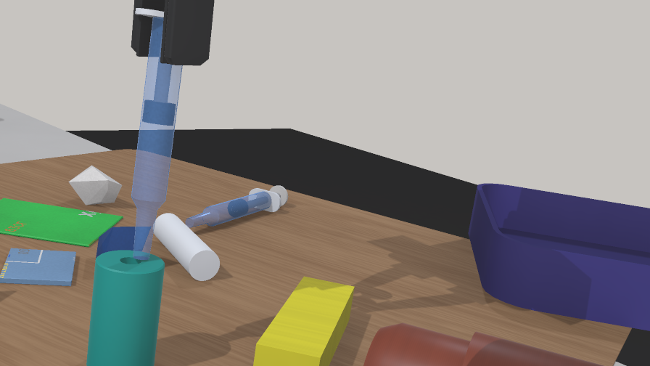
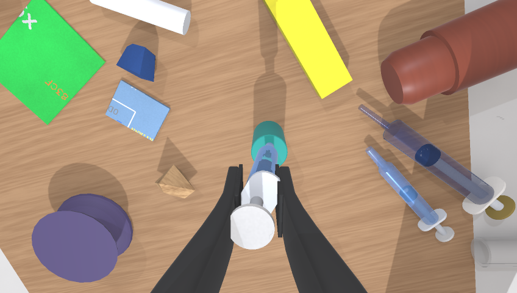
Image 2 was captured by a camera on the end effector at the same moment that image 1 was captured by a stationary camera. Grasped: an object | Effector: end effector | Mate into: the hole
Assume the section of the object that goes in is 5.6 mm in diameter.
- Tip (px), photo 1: [141, 258]
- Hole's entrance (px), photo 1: [130, 260]
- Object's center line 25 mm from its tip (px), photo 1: [151, 171]
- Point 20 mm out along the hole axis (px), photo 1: [137, 192]
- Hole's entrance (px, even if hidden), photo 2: [269, 152]
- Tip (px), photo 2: [269, 146]
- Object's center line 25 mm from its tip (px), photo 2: [266, 160]
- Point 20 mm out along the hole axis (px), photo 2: [269, 166]
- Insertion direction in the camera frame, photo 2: [0.02, -0.32, 0.95]
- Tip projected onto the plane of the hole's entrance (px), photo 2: [269, 146]
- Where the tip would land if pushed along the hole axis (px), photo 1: [140, 259]

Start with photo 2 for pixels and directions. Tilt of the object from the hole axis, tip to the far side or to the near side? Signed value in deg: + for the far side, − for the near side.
4.7

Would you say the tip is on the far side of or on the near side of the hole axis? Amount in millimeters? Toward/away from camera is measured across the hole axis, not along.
3 mm to the near side

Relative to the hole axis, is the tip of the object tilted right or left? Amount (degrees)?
3.8 degrees right

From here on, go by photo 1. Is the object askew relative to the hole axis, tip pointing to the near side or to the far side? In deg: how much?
5.9 degrees to the near side

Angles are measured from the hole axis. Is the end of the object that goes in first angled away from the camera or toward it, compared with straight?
toward

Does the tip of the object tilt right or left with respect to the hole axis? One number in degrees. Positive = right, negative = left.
-1.4
